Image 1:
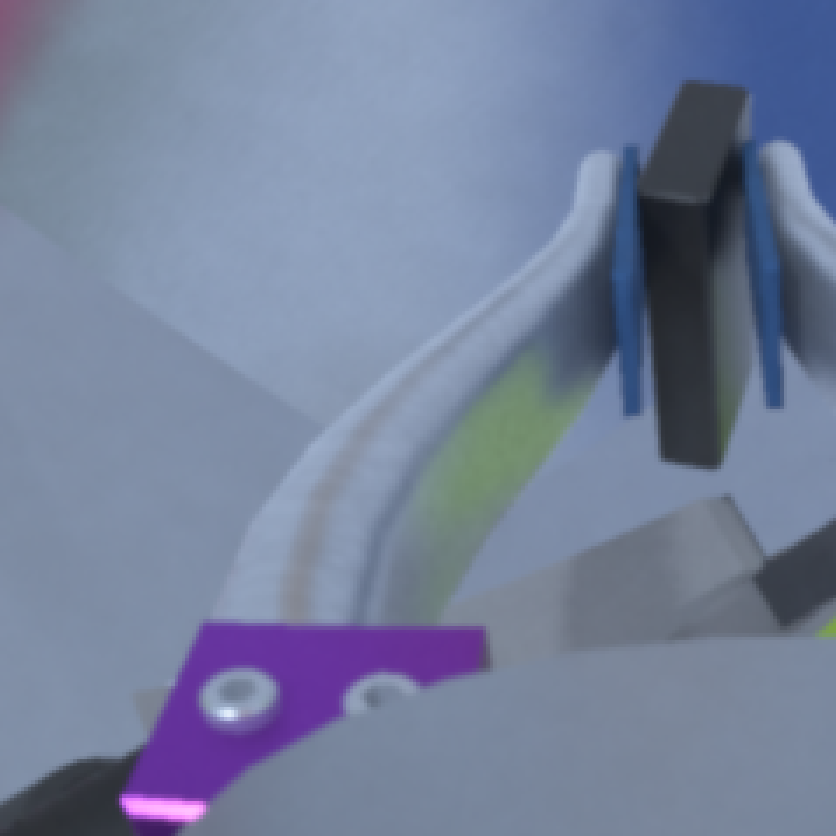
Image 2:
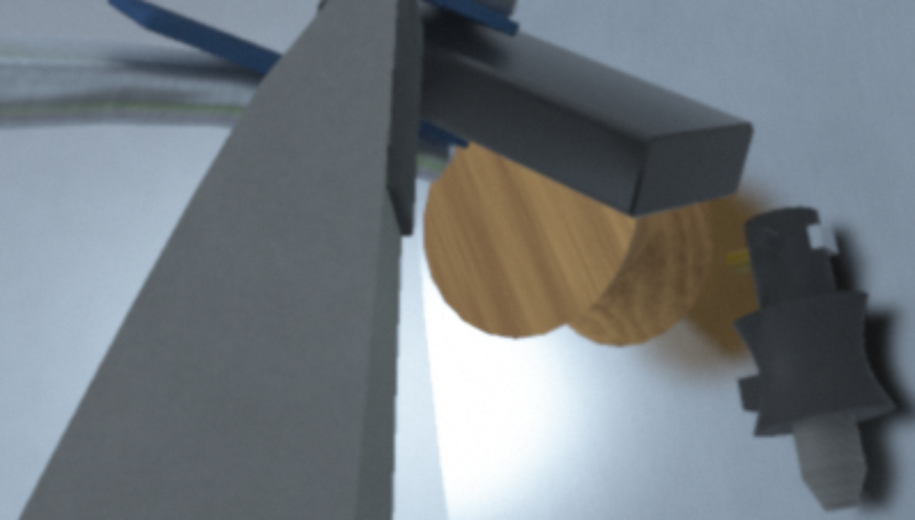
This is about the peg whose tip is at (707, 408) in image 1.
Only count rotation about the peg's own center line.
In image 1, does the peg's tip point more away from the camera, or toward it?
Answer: away
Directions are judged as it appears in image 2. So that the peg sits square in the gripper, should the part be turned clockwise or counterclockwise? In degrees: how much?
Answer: clockwise, 17°
